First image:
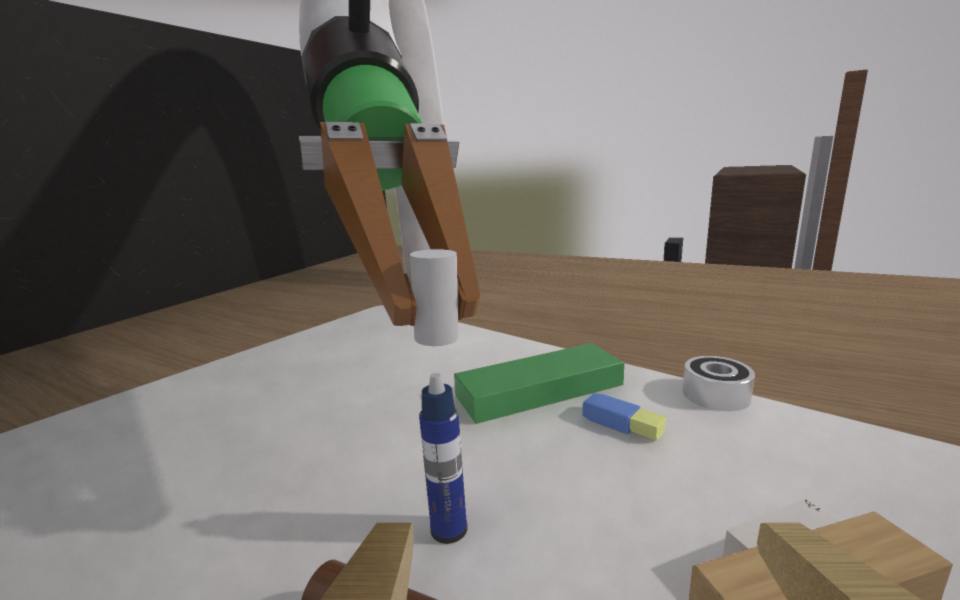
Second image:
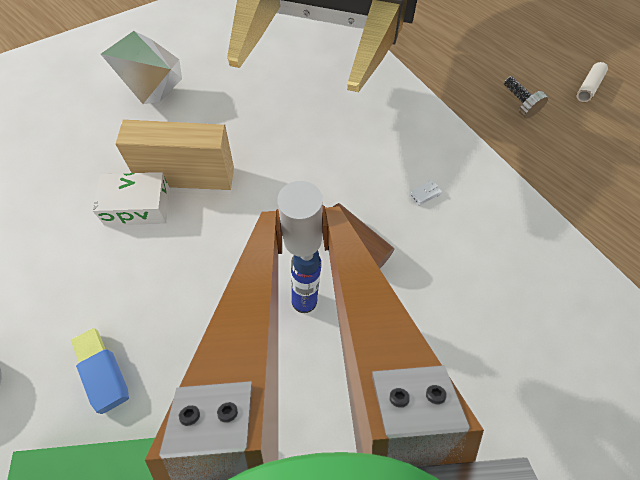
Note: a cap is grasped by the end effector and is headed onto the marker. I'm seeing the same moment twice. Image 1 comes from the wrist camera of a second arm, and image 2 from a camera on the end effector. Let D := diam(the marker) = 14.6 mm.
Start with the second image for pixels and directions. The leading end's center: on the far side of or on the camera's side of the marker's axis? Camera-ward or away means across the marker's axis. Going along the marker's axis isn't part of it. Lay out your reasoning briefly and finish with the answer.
The second image: leading end at [302, 239], marker at [307, 248]
The first image: leading end at [436, 338], marker at [435, 375]
Let g be the gap along the axis, d the offset away from the second image's camera, and s the offset to the right in the second image
s ≈ -2.3 mm
In the second image it looks 4.1 mm out along the axis: 0.44 g + 0.9 d + 0.01 s = 4.1
In the first image it looks 15.3 mm out along the axis: 0.9 g - 0.44 d - 0.06 s = 15.3
Solving: g = 15.4 mm, d = -2.9 mm
Final answer: camera's side
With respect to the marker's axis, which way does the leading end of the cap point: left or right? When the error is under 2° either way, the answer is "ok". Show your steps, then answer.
Leading end at [302, 239]
30 mm back along its center line: [300, 207]
If it were straight, that would be at [303, 207]
The difference has a component of 3.3 px left
At about 2.36 px/mm, that's 3.3 / 2.36 = 1.4 mm
Its top leans asin(1.4 / 30) = 3° that way, so its leading end points right
Final answer: right
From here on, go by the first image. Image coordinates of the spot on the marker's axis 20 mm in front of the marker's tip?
[431, 331]
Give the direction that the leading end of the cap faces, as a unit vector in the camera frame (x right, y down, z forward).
[0.01, 0.96, 0.29]
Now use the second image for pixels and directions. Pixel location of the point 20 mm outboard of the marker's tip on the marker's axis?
[307, 229]
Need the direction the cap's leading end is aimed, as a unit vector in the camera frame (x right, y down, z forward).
[0.00, 0.46, 0.89]
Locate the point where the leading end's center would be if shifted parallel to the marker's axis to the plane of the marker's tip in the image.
[302, 253]
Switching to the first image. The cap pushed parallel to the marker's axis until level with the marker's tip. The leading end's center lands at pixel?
[439, 371]
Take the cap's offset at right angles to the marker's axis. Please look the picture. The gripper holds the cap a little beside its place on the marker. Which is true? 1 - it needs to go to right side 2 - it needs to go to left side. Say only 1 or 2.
2
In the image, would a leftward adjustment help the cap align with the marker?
Yes
